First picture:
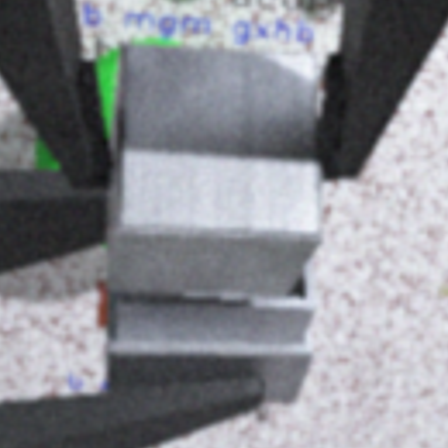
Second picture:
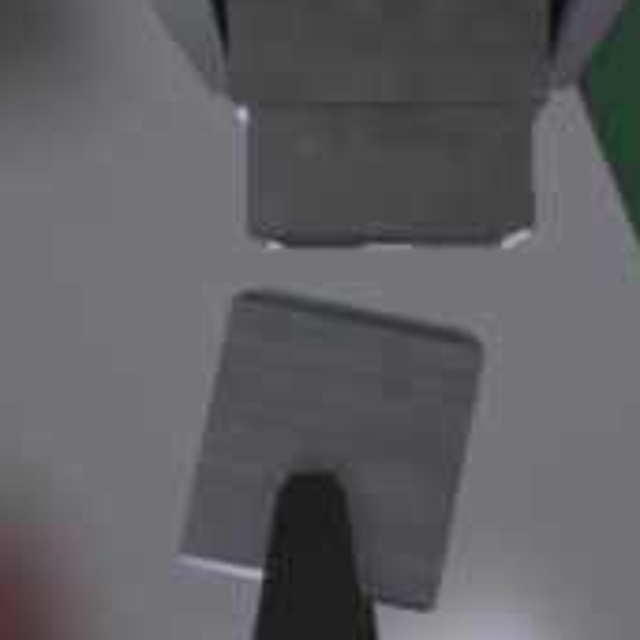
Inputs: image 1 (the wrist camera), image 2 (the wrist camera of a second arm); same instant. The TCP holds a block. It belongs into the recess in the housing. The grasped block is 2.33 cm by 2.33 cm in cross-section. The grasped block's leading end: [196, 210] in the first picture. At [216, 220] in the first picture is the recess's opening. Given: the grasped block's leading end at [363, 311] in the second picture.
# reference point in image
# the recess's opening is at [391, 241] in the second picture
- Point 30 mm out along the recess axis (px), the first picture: [240, 87]
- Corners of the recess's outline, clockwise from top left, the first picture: [130, 146], [296, 152], [307, 299], [128, 295]
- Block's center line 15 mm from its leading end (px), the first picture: [210, 168]
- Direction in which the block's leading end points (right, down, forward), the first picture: [-0.14, 0.31, 0.94]
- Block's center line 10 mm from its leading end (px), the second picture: [343, 412]
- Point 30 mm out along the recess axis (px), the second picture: [394, 543]
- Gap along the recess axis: 7 mm
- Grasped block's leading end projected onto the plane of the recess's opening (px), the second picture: [363, 239]
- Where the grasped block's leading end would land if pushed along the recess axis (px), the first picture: [192, 237]
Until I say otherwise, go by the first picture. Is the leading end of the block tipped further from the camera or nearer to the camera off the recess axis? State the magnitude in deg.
12° further
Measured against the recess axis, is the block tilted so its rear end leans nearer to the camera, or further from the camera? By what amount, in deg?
12° nearer
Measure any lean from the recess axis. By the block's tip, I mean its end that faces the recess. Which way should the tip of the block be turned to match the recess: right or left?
Right
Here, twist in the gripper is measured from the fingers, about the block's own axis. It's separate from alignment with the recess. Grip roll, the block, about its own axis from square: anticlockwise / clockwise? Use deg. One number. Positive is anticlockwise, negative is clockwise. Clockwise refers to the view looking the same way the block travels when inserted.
-2
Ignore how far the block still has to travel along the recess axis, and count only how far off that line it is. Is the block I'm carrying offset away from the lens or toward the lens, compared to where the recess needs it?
It's offset toward the lens.
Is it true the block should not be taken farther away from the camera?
No
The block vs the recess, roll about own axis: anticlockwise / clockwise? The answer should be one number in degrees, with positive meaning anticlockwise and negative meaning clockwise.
0
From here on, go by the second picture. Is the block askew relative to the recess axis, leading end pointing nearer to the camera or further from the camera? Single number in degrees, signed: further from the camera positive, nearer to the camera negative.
-2
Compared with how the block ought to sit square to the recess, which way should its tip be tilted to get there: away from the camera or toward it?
Away from the camera
